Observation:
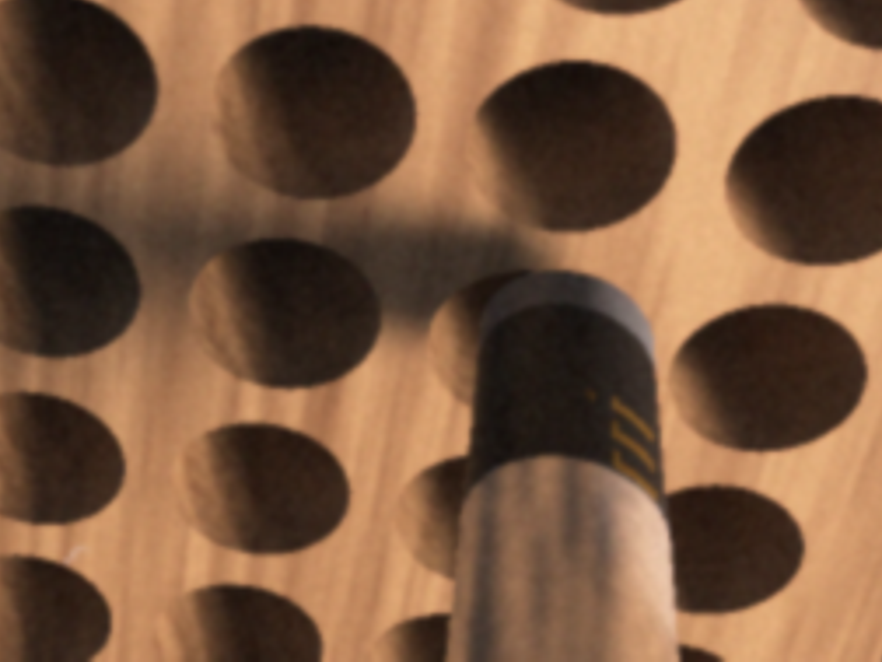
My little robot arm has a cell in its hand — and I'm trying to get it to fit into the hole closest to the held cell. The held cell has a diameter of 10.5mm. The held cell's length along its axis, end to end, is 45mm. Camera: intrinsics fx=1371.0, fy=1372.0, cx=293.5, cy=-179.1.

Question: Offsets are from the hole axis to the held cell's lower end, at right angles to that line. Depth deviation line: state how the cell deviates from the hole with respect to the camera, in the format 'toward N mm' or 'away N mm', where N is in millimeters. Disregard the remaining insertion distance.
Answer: toward 4 mm
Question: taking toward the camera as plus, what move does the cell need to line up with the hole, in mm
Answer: -4 mm
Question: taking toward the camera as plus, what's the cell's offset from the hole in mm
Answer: +4 mm
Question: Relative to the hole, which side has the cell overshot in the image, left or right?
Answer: Right
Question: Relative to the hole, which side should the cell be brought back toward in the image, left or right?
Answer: Left
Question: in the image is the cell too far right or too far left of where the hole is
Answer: too far right
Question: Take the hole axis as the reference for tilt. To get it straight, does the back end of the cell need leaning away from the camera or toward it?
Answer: Away from the camera
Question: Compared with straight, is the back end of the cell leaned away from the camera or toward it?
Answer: Toward the camera
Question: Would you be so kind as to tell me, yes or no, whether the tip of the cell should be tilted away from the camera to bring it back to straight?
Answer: No
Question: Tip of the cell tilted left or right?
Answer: Right
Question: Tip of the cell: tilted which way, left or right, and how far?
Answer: 7° to the right
